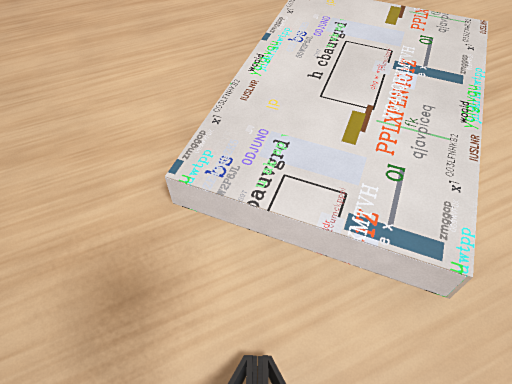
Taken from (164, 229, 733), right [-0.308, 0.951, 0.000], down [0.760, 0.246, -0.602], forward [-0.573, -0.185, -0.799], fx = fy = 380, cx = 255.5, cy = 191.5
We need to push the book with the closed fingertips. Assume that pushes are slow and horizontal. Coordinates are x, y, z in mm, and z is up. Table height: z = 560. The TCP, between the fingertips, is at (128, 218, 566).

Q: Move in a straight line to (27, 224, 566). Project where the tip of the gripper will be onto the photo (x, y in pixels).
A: (322, 183)

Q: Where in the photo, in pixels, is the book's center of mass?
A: (353, 99)

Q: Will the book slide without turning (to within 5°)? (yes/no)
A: yes
